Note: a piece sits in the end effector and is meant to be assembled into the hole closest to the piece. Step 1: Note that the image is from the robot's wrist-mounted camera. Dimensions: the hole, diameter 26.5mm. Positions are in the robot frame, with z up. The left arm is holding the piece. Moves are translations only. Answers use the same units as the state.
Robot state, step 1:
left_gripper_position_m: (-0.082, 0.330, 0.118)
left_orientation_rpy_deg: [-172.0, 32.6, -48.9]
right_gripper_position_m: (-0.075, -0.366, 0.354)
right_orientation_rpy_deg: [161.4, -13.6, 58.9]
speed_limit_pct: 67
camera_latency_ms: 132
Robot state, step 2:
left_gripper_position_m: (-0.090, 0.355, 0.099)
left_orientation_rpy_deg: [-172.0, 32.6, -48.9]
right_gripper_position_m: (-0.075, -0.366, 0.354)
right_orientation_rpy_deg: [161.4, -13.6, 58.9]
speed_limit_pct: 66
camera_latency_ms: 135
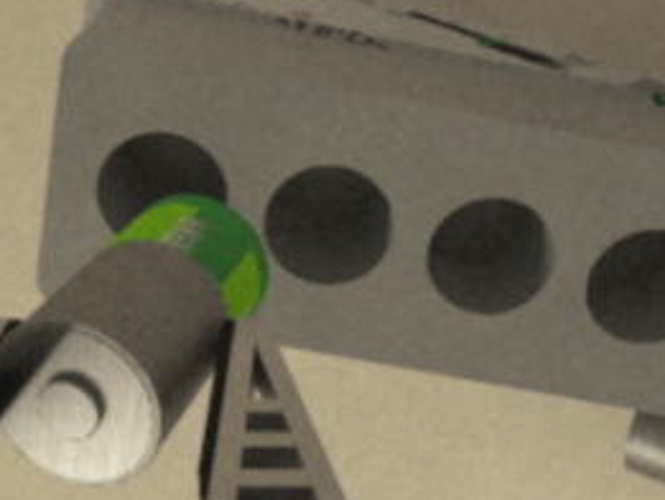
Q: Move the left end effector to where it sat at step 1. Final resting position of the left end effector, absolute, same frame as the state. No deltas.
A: (-0.082, 0.330, 0.118)
